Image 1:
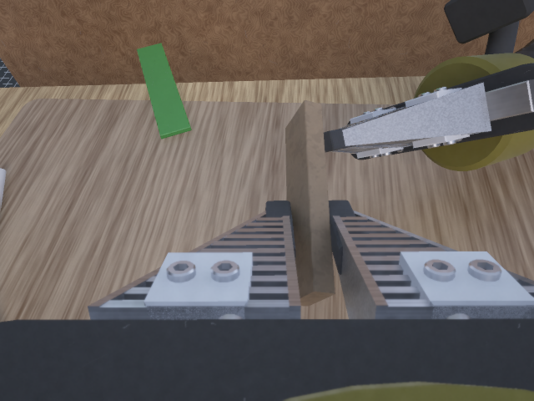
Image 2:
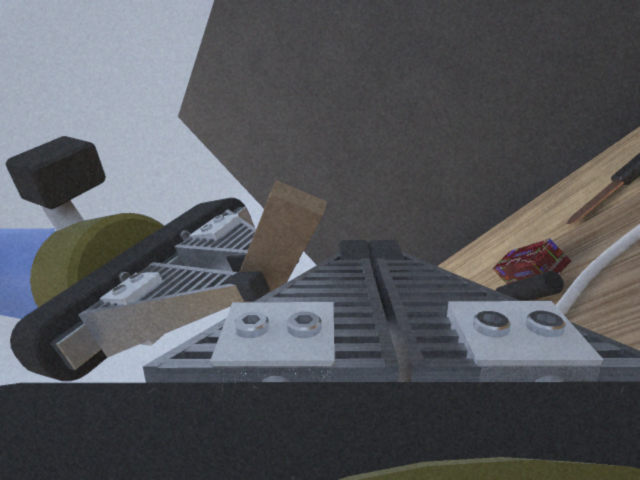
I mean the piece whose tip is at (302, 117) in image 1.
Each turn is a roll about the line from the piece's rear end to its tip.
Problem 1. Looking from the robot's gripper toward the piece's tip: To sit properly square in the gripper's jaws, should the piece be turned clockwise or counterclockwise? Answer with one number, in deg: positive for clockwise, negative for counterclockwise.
-21
